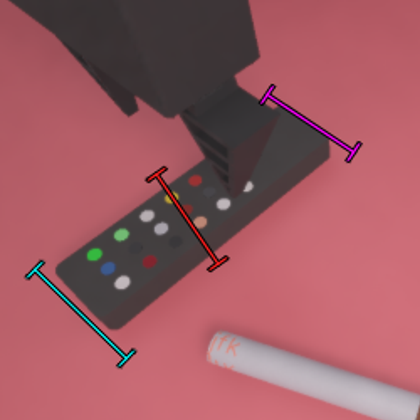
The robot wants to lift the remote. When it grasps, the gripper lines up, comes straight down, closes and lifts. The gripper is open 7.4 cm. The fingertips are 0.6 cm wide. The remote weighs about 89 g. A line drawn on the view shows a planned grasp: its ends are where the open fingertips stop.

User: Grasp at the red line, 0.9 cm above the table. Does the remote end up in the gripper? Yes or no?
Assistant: Yes
